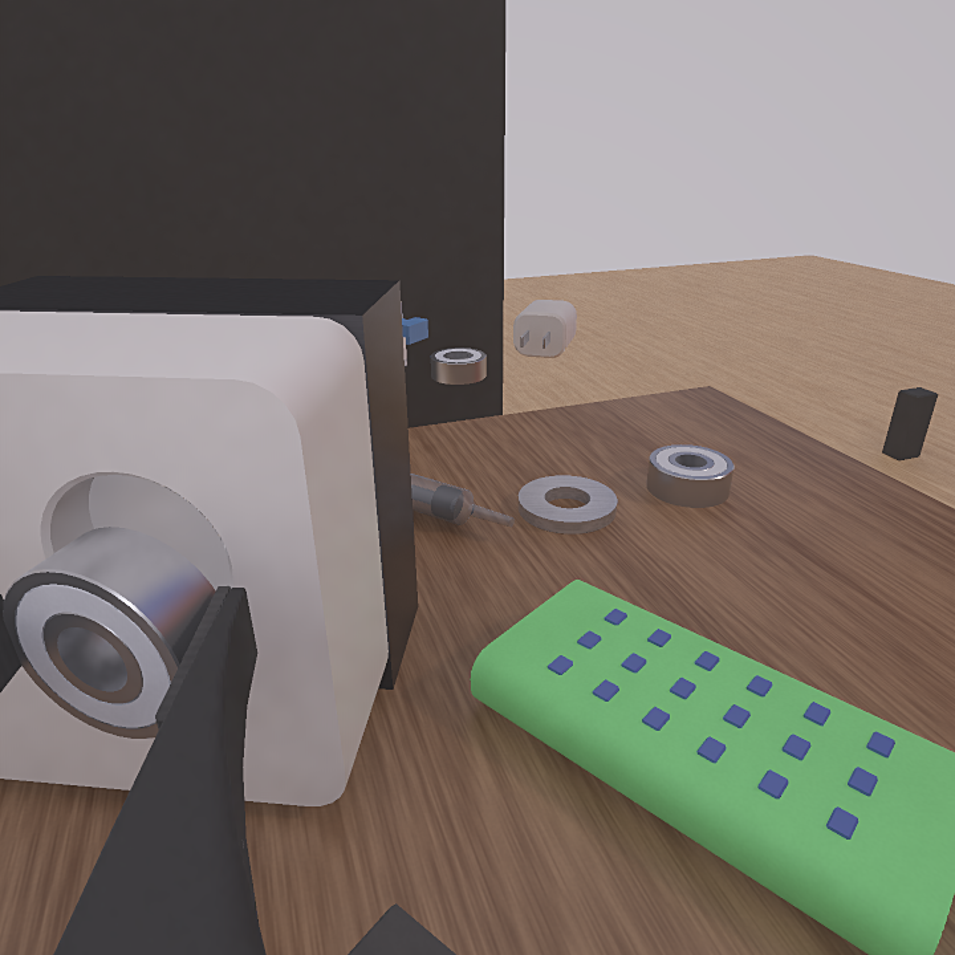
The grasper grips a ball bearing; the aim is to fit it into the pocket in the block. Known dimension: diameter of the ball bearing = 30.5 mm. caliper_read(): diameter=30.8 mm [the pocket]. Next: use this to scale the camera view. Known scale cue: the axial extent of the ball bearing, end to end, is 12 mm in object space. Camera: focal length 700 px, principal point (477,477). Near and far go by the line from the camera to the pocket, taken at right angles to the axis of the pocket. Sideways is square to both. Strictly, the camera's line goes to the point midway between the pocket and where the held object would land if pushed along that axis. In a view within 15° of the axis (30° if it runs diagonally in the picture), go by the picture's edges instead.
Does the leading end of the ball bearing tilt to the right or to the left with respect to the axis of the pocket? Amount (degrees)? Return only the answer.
right, 6.7°

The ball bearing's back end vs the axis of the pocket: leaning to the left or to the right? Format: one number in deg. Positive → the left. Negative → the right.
6.7

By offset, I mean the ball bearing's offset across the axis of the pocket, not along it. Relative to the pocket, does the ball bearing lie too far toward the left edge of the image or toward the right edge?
It lies too far toward the right edge.

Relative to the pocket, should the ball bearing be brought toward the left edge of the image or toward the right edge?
It should be brought toward the left edge.

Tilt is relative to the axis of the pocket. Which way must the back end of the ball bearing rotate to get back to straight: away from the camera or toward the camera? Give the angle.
Toward the camera, 7.1°

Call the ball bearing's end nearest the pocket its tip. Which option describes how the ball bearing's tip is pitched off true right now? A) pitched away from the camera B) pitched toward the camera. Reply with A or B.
B
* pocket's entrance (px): (137,560)
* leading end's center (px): (147,611)
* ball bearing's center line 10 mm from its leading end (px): (100,652)
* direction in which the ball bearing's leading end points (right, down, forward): [0.27, -0.44, 0.86]
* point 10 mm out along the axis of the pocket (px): (101,597)
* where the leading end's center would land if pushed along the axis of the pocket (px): (172,582)
